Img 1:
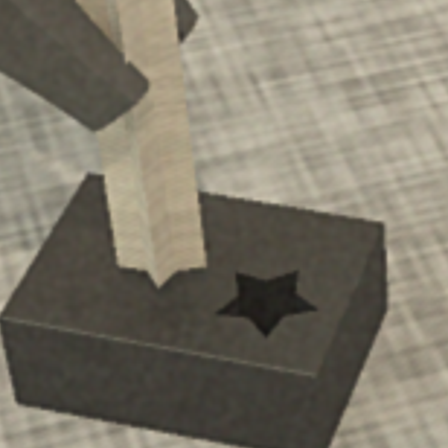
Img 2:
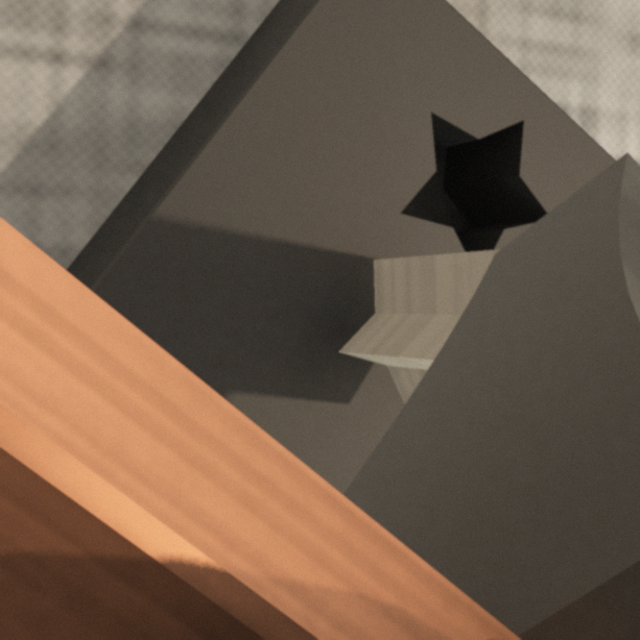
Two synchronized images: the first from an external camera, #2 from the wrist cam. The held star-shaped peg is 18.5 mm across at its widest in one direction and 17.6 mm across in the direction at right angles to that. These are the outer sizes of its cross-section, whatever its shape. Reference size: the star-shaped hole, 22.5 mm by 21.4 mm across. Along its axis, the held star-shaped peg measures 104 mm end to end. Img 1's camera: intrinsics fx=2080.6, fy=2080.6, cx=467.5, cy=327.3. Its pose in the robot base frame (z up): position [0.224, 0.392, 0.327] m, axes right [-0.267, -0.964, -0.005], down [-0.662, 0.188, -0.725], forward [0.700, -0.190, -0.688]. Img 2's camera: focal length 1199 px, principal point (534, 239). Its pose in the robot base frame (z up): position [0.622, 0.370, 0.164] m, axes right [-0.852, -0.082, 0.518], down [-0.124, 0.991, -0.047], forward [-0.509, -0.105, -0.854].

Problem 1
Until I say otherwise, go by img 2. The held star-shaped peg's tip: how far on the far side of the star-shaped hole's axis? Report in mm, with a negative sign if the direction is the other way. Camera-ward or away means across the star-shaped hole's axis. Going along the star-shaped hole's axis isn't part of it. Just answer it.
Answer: -14.5
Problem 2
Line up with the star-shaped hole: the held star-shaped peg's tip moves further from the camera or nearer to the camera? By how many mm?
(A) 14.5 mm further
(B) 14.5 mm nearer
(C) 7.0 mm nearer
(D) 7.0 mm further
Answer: A
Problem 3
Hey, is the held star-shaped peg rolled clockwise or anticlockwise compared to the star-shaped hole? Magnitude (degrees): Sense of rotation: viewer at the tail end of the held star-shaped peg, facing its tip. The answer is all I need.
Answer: Clockwise, 4°
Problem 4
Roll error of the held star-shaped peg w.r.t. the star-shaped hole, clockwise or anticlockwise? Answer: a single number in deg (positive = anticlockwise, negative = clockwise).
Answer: -4
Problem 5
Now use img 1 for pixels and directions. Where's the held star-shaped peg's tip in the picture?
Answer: (164, 256)
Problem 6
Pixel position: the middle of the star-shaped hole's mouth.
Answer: (266, 300)
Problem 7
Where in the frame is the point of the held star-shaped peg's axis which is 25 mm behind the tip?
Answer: (151, 164)
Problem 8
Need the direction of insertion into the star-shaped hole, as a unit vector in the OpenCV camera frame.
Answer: [0.01, 0.73, 0.69]
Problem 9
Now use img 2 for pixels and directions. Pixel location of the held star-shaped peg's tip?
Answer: (413, 329)
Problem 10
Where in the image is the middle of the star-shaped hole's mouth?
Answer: (478, 188)
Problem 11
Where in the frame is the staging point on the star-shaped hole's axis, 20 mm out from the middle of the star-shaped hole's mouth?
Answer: (561, 174)
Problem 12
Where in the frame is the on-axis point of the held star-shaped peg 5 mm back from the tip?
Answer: (432, 330)
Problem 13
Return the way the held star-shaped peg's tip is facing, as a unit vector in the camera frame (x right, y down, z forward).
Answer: [-0.52, 0.05, 0.85]
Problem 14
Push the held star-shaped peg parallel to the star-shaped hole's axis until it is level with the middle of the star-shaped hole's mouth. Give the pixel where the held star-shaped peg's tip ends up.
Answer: (386, 328)
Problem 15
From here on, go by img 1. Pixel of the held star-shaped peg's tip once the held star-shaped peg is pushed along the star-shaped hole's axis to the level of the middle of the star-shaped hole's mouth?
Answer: (167, 283)
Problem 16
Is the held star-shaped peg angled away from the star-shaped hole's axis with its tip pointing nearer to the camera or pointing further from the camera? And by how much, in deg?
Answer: 0°
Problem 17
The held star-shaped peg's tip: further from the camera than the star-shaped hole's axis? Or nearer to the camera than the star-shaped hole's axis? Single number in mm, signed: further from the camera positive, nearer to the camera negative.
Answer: 9.1
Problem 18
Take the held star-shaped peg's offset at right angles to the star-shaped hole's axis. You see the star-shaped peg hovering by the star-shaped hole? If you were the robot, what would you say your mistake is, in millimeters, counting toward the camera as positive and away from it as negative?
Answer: -9.1 mm
